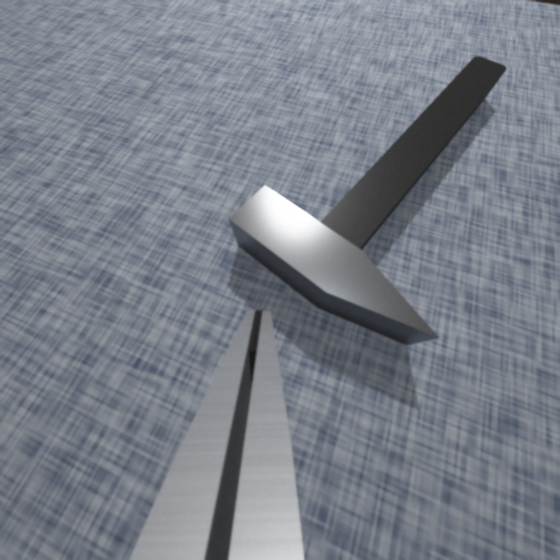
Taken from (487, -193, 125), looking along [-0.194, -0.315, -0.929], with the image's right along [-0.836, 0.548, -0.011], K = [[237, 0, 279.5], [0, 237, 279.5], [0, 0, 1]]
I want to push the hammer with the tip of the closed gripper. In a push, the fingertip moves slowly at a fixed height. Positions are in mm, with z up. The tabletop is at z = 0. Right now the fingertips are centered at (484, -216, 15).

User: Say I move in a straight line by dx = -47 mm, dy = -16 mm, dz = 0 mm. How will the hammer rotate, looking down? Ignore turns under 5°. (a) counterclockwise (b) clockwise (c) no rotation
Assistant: c
